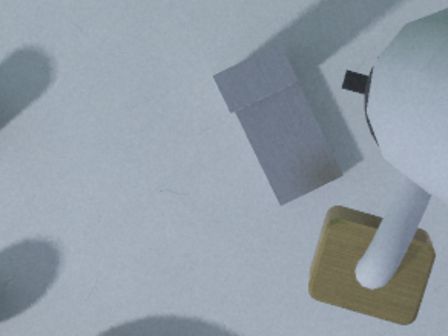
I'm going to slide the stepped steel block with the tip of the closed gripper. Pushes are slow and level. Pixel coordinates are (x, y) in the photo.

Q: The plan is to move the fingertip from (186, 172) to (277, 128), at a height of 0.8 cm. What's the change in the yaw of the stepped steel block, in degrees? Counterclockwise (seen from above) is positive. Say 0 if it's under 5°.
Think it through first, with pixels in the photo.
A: In the photo, it goes mostly right.
The center of mass is at (267, 100).
The push's line passes below the center of mass.
Pushing right, below the center of mass, turns it counterclockwise.
Answer: 30
